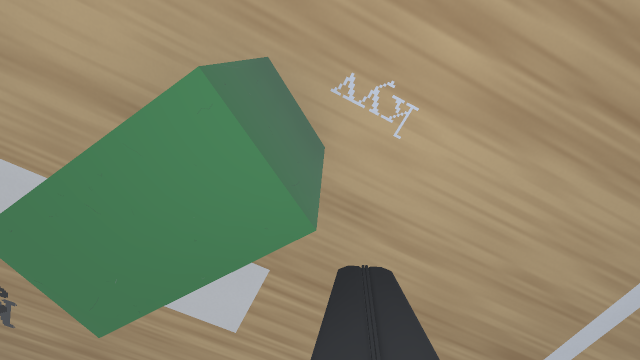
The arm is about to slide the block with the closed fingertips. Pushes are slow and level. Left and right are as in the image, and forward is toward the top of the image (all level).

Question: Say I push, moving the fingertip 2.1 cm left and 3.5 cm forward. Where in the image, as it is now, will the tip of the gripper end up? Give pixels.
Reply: (282, 145)

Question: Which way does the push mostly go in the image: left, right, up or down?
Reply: up

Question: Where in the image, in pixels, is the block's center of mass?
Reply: (194, 179)

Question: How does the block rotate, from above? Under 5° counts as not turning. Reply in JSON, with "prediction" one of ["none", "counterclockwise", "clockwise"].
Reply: {"prediction": "counterclockwise"}

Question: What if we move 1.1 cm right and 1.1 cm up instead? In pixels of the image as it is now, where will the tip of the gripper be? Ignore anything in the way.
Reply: (414, 304)

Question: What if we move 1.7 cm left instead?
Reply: (303, 269)
